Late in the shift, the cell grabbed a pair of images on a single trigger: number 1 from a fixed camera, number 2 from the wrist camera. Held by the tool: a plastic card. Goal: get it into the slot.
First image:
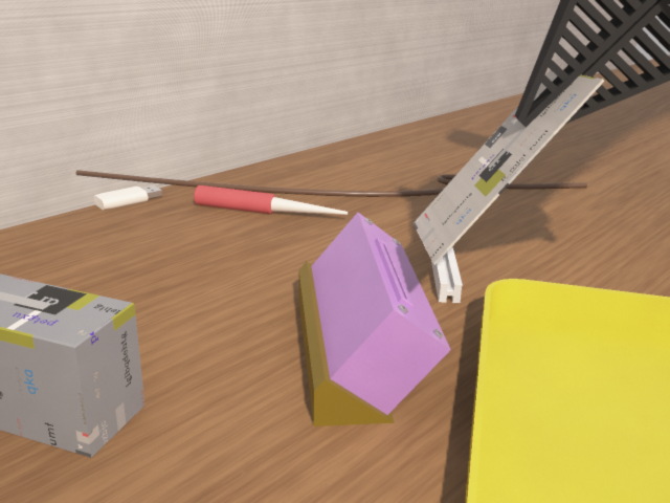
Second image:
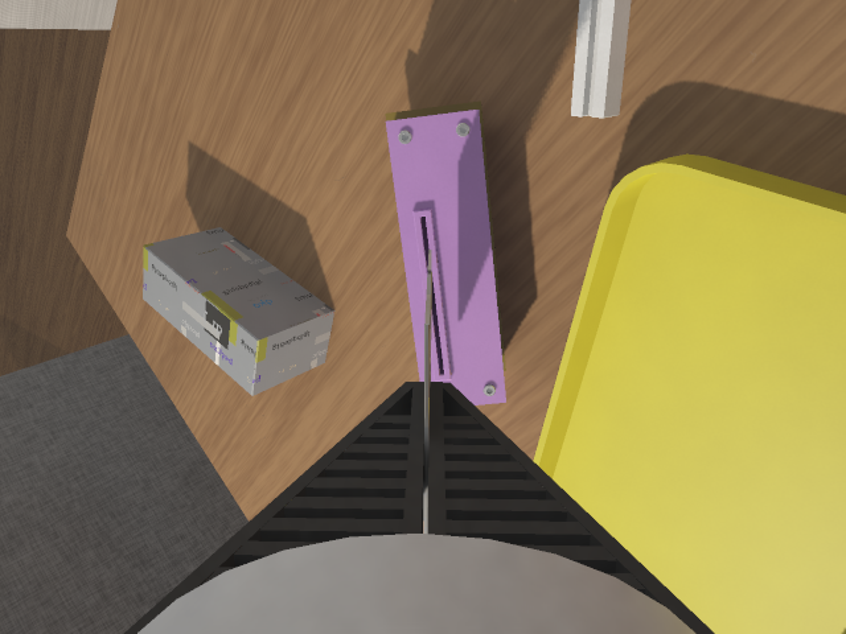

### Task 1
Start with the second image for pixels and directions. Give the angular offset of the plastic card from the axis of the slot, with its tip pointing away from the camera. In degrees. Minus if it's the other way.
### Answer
2
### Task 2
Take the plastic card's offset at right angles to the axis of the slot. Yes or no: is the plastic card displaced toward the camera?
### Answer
No
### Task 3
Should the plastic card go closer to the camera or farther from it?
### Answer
Closer
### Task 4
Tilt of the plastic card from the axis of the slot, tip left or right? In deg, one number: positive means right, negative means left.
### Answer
-1
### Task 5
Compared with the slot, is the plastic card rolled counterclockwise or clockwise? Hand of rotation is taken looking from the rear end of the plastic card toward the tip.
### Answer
clockwise
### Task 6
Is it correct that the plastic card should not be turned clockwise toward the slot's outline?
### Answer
Yes
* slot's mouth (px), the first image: [394, 268]
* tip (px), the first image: [422, 242]
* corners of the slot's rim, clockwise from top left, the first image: [382, 242], [385, 244], [408, 299], [405, 296]
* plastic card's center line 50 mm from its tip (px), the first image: [509, 147]
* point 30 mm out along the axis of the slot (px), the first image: [442, 215]
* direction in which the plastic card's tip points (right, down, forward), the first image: [-0.64, 0.74, 0.22]
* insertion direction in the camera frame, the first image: [-0.63, 0.73, 0.26]
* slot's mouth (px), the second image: [432, 298]
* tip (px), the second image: [429, 335]
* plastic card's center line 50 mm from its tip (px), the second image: [428, 393]
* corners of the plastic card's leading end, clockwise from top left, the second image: [428, 253], [431, 253], [430, 412], [427, 412]
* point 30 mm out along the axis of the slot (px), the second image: [431, 325]
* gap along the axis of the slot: 17.4 mm
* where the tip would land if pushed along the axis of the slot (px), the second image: [430, 319]
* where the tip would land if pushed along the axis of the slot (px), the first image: [394, 273]
